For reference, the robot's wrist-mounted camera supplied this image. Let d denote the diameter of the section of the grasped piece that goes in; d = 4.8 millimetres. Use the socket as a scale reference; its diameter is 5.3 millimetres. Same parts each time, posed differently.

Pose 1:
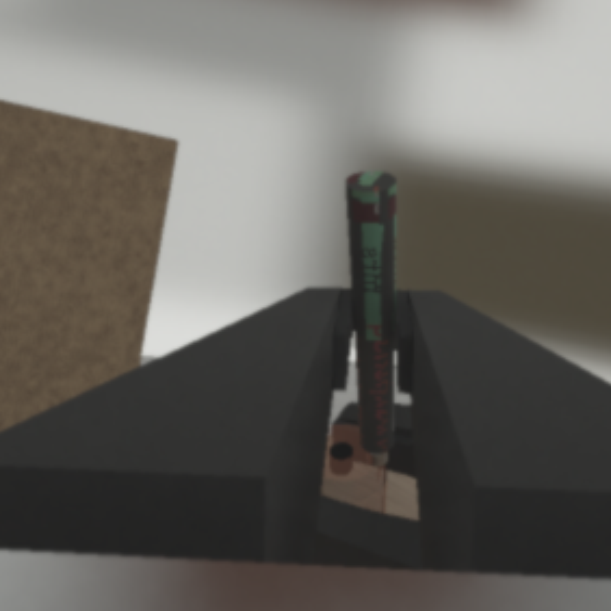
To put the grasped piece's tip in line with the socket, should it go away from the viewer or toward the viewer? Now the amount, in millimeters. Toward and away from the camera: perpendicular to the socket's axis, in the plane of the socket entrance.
4.2 mm away

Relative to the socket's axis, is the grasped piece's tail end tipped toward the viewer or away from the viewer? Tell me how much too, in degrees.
1 deg away

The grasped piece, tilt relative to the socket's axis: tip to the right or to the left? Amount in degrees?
2 deg right
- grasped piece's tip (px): (377, 458)
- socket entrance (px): (341, 450)
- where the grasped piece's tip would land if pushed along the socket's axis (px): (377, 465)

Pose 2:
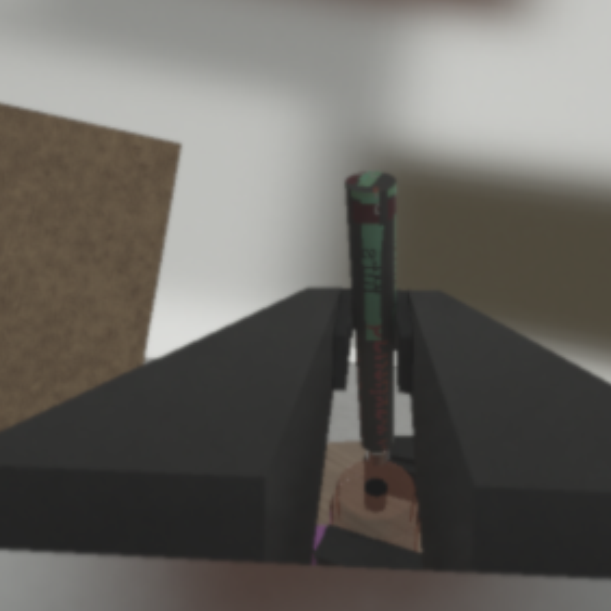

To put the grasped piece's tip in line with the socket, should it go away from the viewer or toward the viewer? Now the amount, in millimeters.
1.1 mm away

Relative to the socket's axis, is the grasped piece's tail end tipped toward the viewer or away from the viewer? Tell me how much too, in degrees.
0 deg

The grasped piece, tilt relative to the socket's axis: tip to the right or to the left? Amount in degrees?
3 deg right
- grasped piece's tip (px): (377, 458)
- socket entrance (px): (375, 487)
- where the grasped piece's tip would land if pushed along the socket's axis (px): (376, 491)

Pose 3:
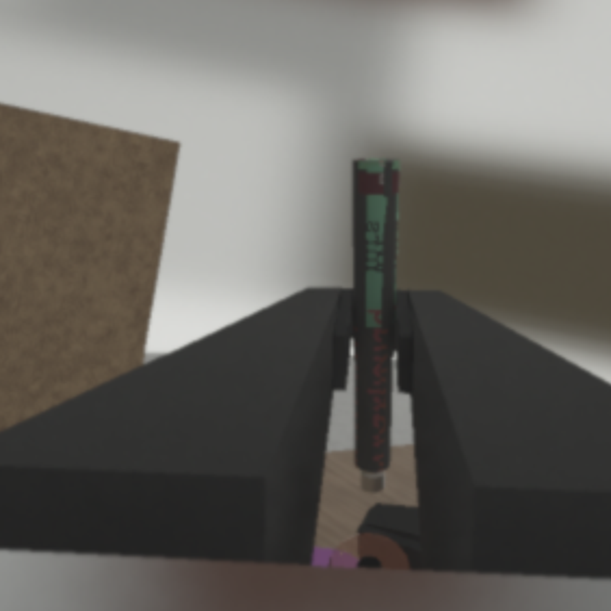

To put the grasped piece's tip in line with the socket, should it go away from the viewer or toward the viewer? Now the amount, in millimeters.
0.1 mm away

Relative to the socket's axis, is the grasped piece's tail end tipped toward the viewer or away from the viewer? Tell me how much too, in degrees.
20 deg away

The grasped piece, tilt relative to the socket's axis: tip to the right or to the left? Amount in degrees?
1 deg right
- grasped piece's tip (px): (372, 487)
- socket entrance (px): (369, 566)
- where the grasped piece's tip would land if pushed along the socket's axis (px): (369, 566)
